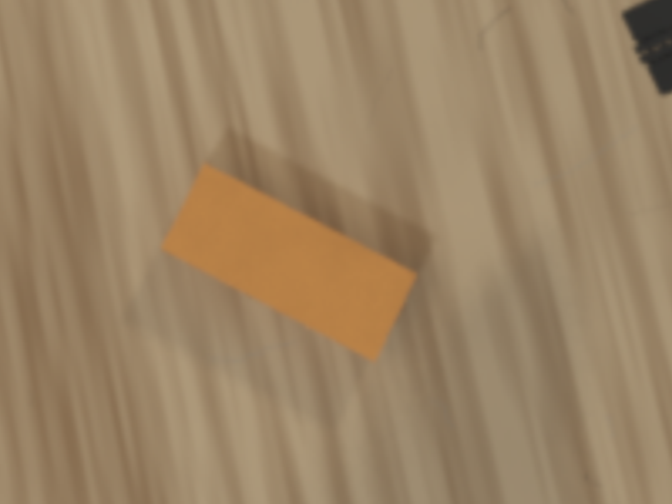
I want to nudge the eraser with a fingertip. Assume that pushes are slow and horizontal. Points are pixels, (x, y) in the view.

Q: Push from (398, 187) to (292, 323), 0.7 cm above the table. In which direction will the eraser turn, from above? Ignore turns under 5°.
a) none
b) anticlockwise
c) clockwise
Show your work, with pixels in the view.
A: In the view, it goes mostly down.
The center of mass is at (287, 261).
The push's line passes right of the center of mass.
Pushing down, right of the center of mass, turns it clockwise.
Answer: c
